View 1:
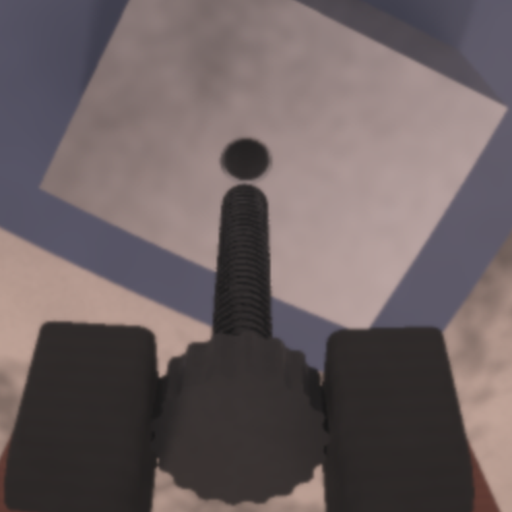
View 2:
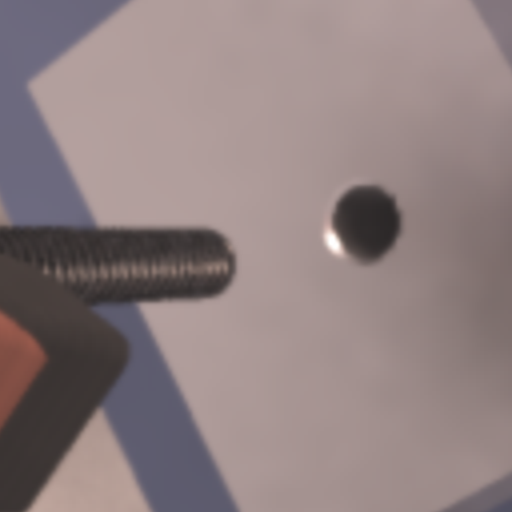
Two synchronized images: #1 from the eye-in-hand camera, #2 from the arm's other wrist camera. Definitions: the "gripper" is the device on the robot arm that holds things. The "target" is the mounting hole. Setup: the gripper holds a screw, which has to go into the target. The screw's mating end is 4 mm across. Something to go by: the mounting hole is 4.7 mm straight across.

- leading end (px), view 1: [244, 203]
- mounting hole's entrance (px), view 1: [246, 161]
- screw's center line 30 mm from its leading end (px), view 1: [239, 431]
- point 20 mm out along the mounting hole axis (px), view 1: [245, 253]
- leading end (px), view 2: [207, 263]
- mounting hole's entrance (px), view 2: [363, 222]
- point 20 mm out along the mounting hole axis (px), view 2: [202, 213]
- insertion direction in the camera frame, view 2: [0.60, -0.16, 0.79]
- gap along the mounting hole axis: 17 mm
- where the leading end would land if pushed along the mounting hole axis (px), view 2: [340, 263]
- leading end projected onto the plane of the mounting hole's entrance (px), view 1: [245, 133]

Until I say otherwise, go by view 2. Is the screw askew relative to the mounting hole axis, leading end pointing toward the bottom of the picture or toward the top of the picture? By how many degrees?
up, 0.5°

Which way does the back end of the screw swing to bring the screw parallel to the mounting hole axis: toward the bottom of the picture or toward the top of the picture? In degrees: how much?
up, 0.5°

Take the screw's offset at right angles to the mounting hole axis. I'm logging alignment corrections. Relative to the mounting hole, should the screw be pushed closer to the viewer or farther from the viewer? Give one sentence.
It should be pushed closer to the viewer.

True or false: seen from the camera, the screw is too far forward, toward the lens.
False
